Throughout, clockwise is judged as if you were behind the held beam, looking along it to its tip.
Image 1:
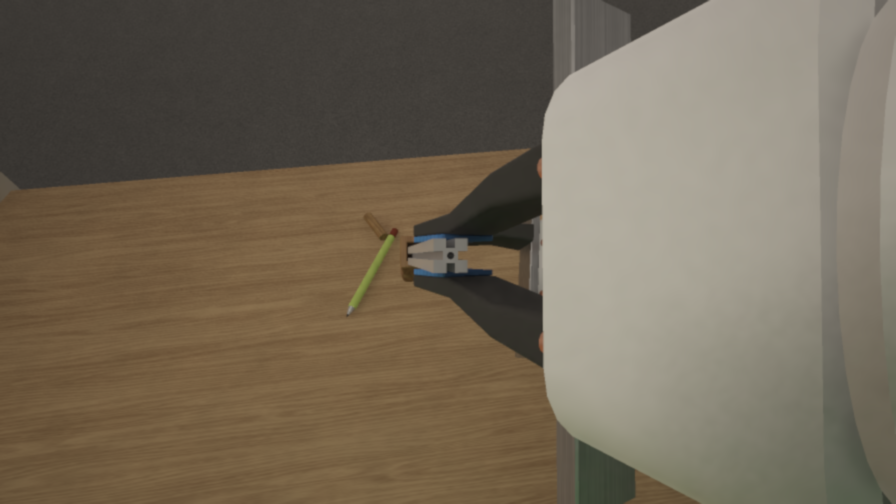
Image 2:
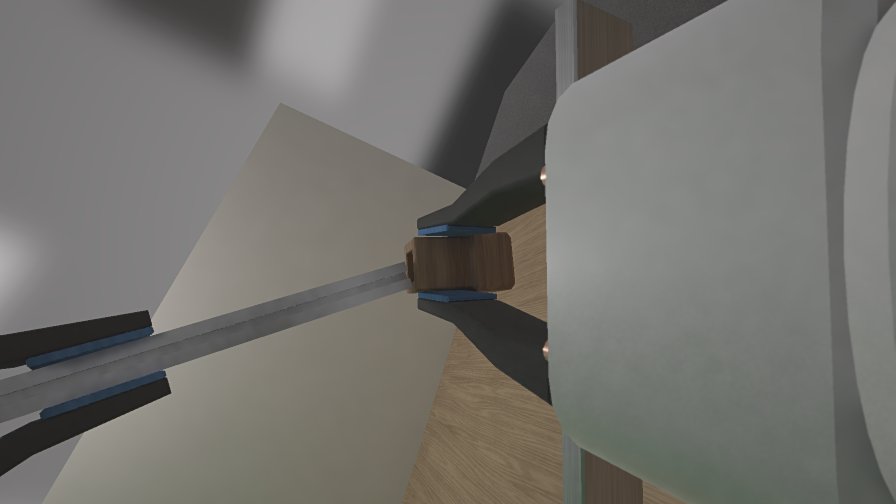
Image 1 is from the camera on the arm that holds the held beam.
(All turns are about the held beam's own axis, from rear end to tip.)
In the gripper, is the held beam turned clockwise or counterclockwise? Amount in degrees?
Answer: 0°
